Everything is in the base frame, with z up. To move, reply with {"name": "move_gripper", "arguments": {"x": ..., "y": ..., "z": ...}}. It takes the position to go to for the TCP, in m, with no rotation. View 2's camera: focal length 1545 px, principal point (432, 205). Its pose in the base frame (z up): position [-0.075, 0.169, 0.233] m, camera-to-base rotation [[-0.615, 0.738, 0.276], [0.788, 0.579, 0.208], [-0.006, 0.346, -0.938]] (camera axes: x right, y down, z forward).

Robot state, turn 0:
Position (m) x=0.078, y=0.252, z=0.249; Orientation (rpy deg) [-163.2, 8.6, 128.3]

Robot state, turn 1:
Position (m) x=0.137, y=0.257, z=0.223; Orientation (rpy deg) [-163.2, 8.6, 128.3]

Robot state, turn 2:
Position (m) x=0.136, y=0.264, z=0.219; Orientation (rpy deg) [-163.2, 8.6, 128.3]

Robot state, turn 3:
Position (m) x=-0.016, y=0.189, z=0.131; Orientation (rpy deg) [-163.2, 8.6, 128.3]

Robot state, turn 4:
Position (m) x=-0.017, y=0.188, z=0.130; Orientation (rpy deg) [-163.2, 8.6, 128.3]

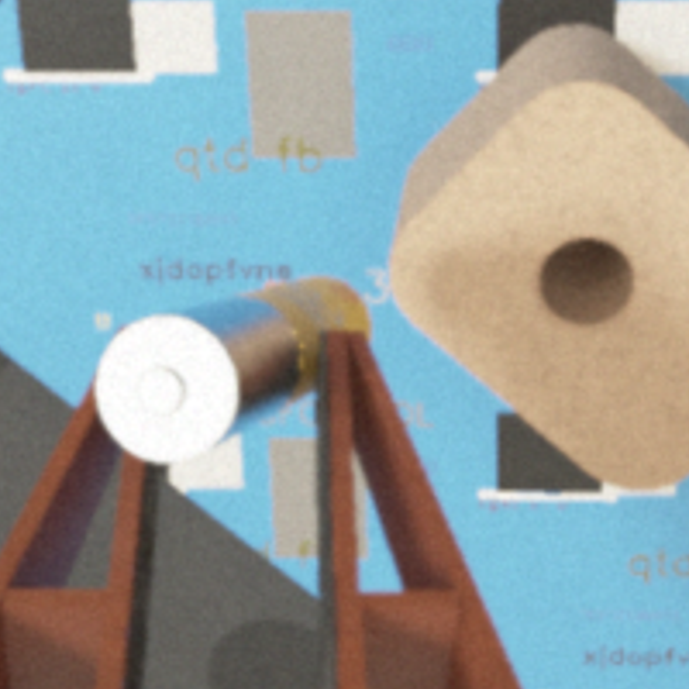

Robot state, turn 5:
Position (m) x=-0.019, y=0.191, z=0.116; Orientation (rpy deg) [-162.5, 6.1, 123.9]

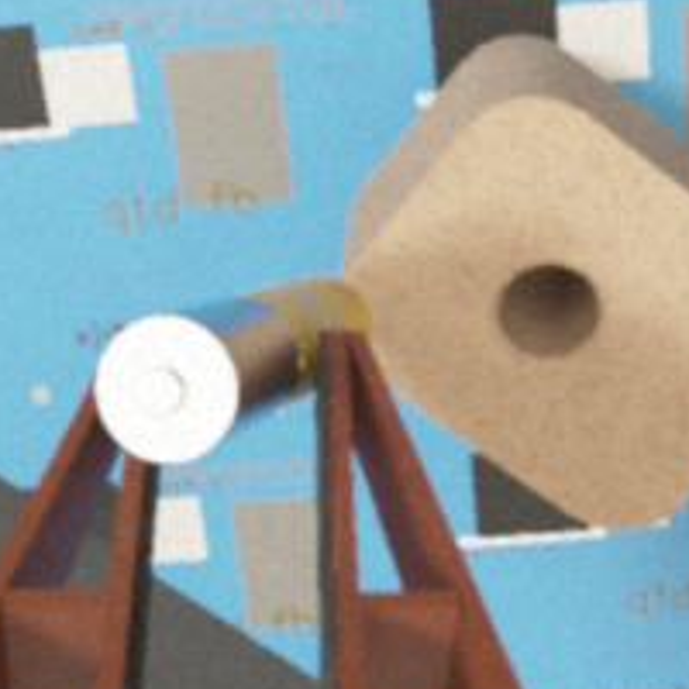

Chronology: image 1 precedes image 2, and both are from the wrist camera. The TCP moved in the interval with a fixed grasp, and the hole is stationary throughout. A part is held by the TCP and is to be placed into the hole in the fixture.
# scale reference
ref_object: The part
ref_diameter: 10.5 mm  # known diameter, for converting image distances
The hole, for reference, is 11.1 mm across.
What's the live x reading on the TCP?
-0.019
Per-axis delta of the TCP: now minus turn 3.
x=-0.003, y=0.002, z=-0.015
